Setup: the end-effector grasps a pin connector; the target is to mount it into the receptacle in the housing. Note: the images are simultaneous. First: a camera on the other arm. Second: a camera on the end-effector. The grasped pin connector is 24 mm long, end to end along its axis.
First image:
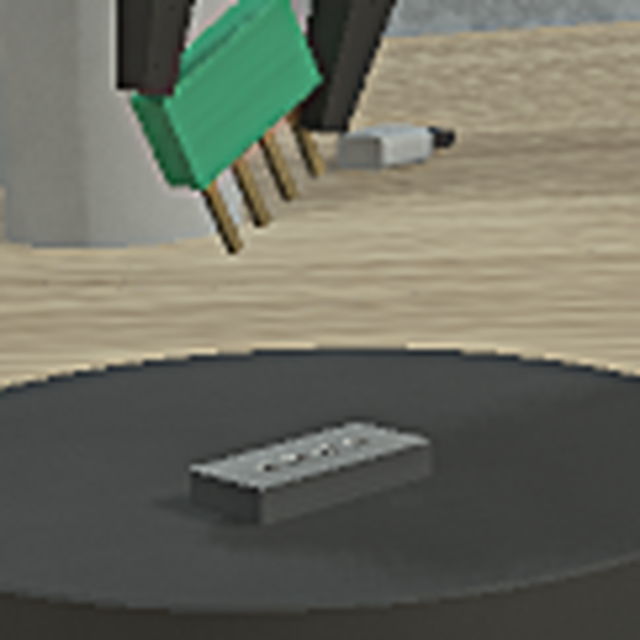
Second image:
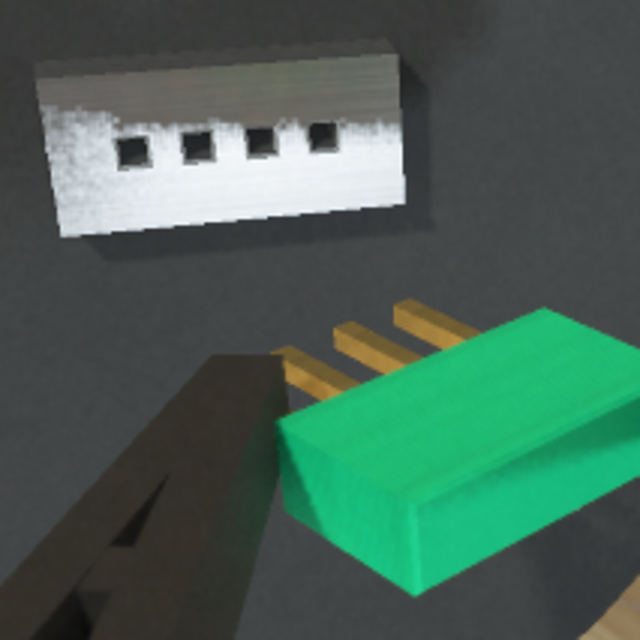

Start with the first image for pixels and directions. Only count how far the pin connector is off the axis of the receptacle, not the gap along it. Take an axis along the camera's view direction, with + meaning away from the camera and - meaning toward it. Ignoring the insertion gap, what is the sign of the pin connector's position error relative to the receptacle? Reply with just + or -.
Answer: +

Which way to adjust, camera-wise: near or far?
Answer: Near.

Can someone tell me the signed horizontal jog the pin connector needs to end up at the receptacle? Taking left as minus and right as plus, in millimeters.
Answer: +3.8 mm

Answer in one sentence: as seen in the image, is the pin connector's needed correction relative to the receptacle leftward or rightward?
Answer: Its needed correction is rightward.

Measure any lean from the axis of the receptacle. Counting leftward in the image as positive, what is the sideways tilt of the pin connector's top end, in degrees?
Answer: 19°

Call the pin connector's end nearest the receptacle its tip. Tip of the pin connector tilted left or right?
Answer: Right

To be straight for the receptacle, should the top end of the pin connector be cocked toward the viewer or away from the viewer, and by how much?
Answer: Away from the viewer, 20°

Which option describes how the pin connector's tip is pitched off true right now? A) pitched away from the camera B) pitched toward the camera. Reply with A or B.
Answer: A
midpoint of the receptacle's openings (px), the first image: (311, 454)
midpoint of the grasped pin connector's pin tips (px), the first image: (277, 211)
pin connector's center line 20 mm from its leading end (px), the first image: (217, 70)
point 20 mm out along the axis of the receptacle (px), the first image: (310, 296)
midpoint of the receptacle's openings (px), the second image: (230, 145)
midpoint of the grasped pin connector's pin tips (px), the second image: (312, 346)
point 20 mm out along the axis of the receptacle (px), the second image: (261, 238)
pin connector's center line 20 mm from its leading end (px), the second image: (516, 455)
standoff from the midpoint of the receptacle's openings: 30.2 mm
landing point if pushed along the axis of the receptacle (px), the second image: (256, 186)
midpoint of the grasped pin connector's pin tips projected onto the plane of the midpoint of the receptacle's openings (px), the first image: (280, 452)
